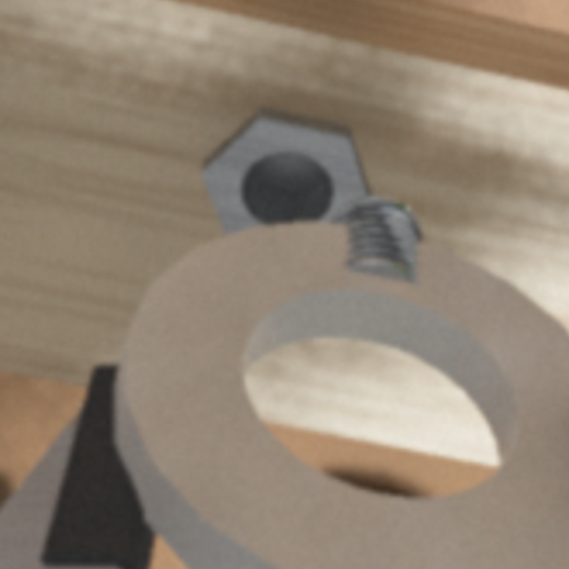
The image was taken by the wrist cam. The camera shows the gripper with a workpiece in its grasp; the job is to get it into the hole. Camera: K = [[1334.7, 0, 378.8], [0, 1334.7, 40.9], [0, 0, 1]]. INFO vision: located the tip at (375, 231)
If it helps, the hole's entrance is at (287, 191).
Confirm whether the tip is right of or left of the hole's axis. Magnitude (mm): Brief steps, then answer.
Tip at (375, 231), hole at (287, 191)
Gap along the axis ≈ 14.4 mm
Pushed straight in, it lands at (373, 159)
Its miss has a component of 85.3 px right
Scale that way ≈ 8.67 px/mm
Offset = 85.3 / 8.67 = 9.8 mm
So: right, 9.8 mm
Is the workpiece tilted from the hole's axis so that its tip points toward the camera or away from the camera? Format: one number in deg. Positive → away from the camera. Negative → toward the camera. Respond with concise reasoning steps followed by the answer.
If it were straight, the workpiece would be seen about 35° from end-on
It's seen about 36° from end-on
Its rear end leans 36 - 35 = 1° away from the camera, so its tip points toward the camera
So: -1
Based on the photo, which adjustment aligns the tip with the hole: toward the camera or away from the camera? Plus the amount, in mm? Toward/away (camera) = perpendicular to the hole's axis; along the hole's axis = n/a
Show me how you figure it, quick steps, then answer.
Tip at (375, 231), hole at (287, 191)
Gap along the axis ≈ 14.4 mm
Pushed straight in, it lands at (373, 159)
Its miss has a component of 35.6 px toward the camera
Scale that way ≈ 7.33 px/mm
Offset = 35.6 / 7.33 = 4.9 mm
So: away, 4.9 mm
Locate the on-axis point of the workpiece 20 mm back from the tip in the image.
(374, 362)
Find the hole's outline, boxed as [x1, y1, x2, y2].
[240, 151, 333, 230]
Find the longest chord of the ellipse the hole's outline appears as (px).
94 px
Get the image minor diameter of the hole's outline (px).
78 px
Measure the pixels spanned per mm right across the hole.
8.6
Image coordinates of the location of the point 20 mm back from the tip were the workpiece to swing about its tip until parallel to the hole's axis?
(376, 358)
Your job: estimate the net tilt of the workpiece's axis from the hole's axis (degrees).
2°
